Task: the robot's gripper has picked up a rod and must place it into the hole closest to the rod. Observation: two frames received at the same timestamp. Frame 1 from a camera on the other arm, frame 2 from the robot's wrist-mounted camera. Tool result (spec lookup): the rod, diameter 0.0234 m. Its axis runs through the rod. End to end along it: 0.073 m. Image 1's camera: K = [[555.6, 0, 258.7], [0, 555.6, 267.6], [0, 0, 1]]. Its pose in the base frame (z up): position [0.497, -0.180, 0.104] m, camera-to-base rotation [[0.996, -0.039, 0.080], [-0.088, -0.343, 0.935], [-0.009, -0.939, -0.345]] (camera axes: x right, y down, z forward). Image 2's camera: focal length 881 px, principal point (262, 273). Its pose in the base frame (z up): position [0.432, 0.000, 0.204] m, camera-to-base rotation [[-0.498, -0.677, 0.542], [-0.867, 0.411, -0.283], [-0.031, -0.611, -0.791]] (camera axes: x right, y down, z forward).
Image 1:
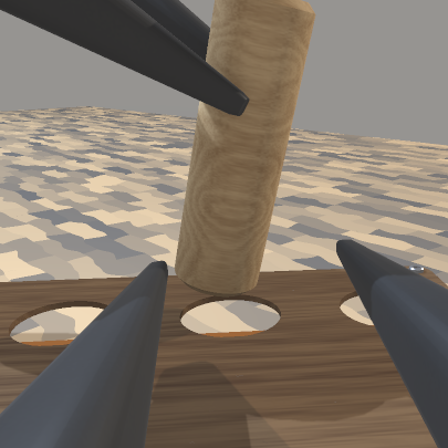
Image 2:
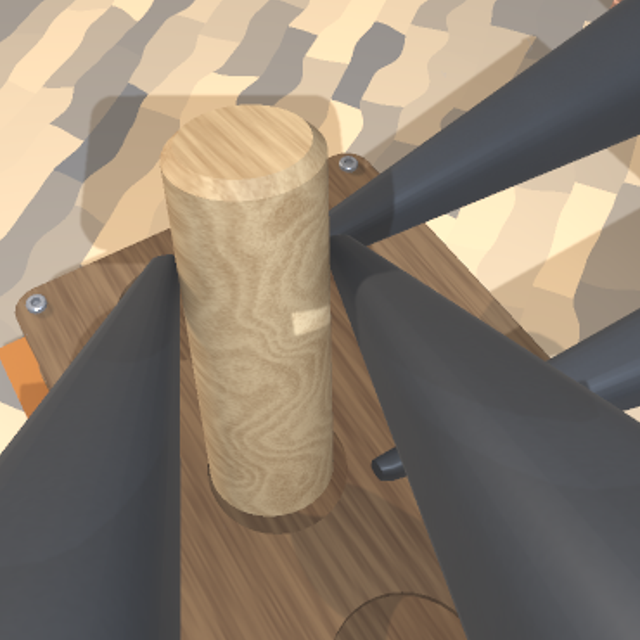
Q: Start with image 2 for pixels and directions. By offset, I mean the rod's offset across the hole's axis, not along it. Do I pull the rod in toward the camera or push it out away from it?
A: Push it out away from the camera, 5.0 mm.

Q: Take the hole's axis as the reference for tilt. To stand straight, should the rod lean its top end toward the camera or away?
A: toward

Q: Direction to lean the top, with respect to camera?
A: Toward the camera.

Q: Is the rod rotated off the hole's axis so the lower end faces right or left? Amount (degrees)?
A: 1.4° right

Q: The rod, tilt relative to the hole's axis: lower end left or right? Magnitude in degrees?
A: 1.4° right

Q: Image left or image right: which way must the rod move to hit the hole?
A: Image right

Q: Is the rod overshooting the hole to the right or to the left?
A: left
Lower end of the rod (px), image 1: (215, 280)
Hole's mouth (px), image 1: (230, 314)
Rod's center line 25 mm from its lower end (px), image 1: (230, 195)
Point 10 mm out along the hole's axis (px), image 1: (229, 280)
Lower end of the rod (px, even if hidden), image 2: (272, 470)
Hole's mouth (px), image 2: (277, 466)
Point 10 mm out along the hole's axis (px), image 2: (276, 443)
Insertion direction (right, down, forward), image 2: [0.03, 0.61, 0.79]
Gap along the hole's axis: 9.1 mm
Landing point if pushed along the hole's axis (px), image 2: (273, 489)
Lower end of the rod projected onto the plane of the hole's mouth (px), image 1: (216, 309)

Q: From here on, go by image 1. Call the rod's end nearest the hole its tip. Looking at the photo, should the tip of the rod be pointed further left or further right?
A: It should be pointed further right.
